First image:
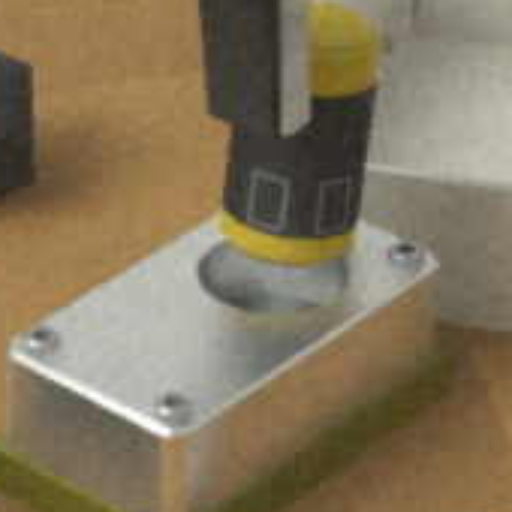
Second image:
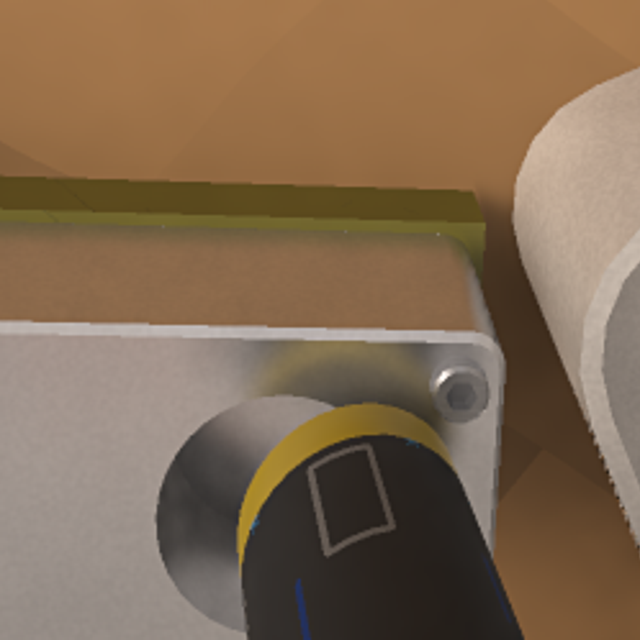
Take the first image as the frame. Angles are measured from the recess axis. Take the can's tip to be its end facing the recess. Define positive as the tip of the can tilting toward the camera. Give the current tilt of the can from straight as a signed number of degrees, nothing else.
7

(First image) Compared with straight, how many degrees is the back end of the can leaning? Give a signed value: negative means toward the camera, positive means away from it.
+7°

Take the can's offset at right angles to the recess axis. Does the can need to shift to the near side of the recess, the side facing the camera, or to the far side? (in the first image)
near

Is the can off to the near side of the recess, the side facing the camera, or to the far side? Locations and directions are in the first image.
far

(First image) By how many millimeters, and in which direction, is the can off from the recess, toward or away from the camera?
8 mm away from the camera

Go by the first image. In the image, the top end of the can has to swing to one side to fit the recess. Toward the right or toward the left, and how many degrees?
Toward the left, 5°

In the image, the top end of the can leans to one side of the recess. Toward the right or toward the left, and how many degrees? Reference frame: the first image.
Toward the right, 5°

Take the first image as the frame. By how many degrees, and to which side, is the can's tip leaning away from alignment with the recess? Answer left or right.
5 degrees, left

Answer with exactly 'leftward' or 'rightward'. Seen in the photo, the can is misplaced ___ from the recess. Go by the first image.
rightward

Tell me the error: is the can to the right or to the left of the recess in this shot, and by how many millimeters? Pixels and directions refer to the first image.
To the right, 2 millimeters
